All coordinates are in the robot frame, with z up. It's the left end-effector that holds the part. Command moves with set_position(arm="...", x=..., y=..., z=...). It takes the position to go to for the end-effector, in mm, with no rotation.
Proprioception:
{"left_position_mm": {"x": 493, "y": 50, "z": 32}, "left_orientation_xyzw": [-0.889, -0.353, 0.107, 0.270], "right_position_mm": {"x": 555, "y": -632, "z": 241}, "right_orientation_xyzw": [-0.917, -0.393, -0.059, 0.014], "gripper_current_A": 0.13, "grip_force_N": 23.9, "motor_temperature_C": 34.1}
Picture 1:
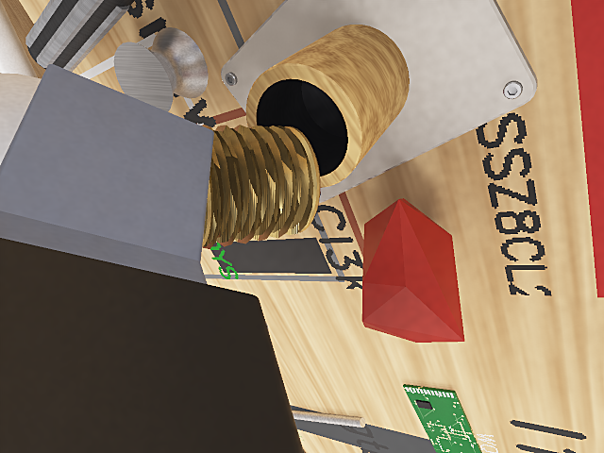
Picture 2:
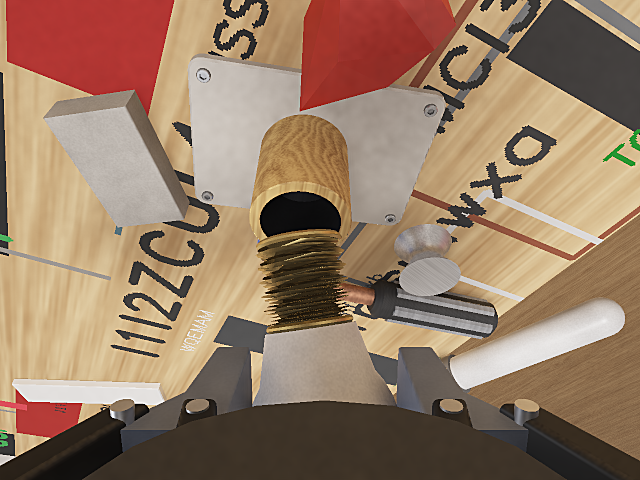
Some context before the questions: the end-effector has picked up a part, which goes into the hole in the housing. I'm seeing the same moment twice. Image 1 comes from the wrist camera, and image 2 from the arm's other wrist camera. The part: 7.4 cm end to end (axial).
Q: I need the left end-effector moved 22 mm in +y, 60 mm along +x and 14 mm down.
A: set_position(arm="left", x=553, y=72, z=18)
